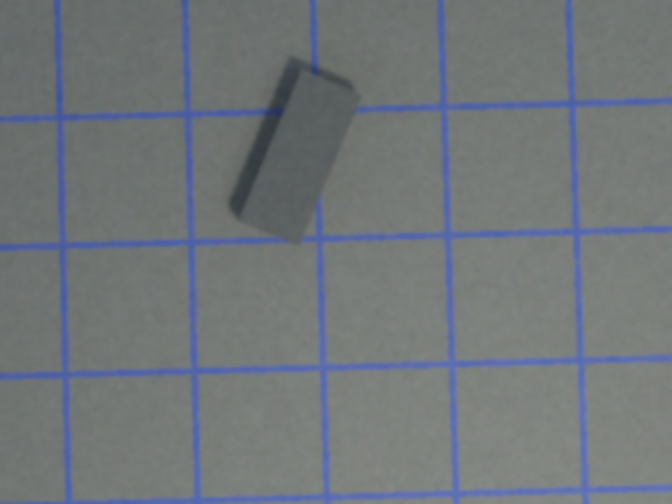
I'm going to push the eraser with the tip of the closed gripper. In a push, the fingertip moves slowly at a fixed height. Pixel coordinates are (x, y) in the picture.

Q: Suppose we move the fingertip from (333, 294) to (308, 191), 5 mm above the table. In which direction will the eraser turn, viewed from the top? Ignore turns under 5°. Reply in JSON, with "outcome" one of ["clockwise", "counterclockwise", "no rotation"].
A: {"outcome": "clockwise"}
